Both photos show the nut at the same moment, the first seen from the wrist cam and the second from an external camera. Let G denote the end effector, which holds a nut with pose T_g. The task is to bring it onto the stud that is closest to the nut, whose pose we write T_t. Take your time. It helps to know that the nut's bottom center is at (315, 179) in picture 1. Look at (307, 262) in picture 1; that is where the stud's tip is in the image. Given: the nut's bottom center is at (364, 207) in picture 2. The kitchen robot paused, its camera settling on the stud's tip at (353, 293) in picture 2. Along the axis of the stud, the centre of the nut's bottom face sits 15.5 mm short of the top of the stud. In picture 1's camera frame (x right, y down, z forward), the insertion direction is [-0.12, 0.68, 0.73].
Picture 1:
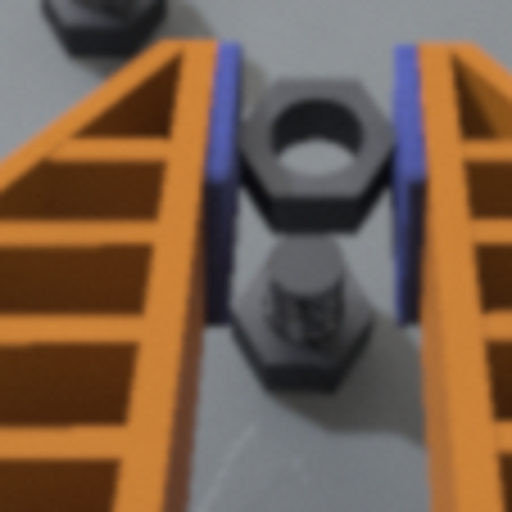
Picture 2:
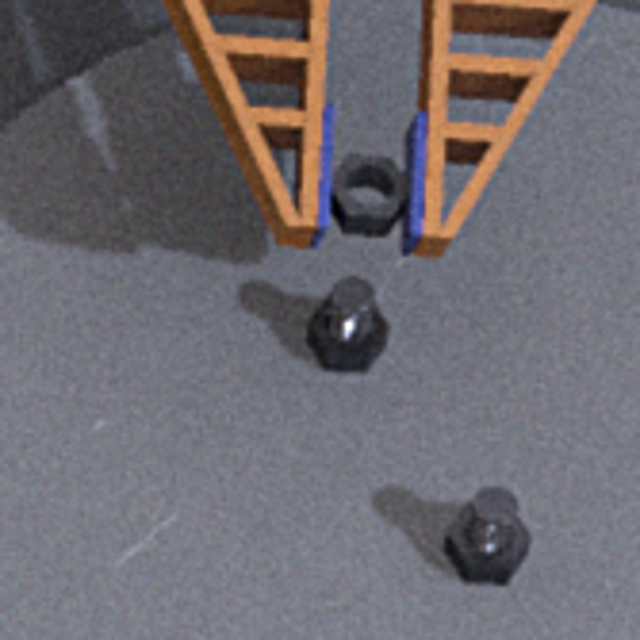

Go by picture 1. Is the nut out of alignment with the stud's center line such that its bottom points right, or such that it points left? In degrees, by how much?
right, 1.8°

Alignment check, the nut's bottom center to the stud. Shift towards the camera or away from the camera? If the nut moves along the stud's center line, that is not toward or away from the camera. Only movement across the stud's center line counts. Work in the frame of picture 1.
away

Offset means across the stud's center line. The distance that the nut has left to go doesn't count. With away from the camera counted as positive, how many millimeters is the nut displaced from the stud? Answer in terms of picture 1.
-2.5 mm
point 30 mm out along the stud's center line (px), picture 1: (324, 21)
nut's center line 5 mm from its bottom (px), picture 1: (316, 136)
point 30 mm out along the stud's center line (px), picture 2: (376, 154)
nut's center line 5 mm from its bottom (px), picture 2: (369, 185)
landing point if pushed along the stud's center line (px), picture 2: (353, 277)
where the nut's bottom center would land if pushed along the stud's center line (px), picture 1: (307, 292)

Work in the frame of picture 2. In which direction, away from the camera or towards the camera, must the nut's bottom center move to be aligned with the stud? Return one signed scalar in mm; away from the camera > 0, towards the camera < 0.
-2.5

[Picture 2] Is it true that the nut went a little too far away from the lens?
Yes
